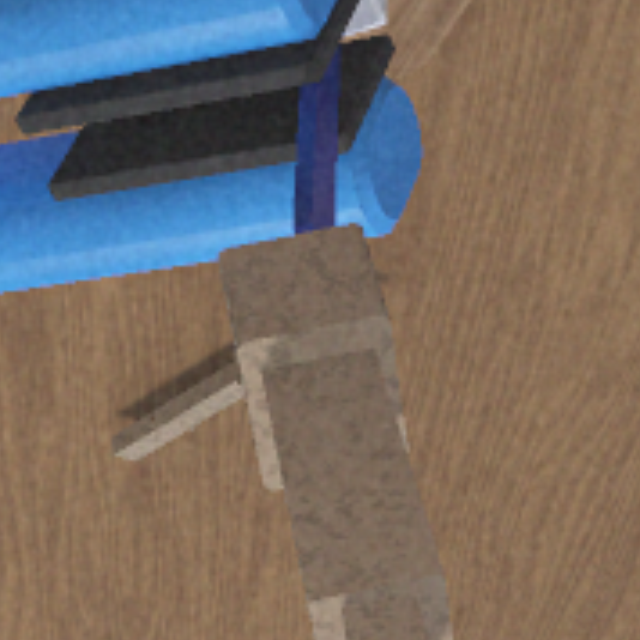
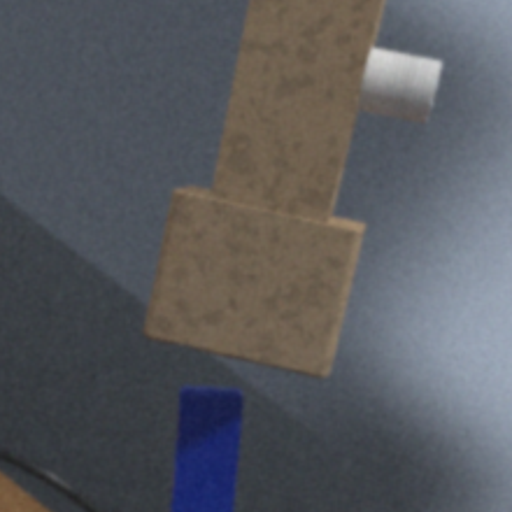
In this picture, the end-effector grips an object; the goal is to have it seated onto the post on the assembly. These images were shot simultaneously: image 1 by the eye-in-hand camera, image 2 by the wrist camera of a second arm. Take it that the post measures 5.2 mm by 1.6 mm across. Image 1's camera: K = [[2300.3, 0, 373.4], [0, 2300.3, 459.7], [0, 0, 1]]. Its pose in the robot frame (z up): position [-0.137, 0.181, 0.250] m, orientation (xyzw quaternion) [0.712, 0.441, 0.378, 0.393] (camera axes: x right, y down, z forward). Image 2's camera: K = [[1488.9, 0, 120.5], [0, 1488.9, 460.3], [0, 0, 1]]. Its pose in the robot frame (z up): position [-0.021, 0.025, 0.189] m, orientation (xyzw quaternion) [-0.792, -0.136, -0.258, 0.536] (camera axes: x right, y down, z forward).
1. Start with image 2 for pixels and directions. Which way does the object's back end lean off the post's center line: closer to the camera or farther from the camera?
Farther
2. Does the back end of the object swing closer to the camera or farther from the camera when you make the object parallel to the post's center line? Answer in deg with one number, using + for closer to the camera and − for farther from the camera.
9
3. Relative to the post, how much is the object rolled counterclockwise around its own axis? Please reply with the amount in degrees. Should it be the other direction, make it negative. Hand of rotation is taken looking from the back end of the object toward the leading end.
-12
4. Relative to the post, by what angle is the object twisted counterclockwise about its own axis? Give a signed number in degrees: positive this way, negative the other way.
-12
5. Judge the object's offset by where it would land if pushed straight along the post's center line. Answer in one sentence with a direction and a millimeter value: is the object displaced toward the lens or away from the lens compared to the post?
It is displaced 1 mm toward the lens.
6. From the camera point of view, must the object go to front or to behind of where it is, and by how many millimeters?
To behind, 1 mm
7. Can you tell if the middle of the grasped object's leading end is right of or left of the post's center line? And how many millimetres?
2 mm right
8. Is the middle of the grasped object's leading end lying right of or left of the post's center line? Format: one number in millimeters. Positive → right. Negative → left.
2
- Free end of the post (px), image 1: x=313, y=255
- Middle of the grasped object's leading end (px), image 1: x=301, y=308
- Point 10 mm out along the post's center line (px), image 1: x=310, y=326
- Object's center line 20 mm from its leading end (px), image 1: x=344, y=481
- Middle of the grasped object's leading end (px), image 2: x=240, y=349
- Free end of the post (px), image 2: x=212, y=388
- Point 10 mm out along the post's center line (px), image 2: x=221, y=272
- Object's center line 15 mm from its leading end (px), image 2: x=282, y=164
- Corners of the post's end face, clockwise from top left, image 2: x=180, y=383, x=242, y=386, x=244, y=393, x=181, y=390
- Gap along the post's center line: 4 mm
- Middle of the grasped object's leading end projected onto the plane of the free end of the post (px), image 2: x=236, y=396
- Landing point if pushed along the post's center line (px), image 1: x=302, y=280
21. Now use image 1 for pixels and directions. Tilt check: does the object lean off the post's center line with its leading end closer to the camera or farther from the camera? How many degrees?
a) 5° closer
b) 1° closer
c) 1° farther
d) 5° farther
a
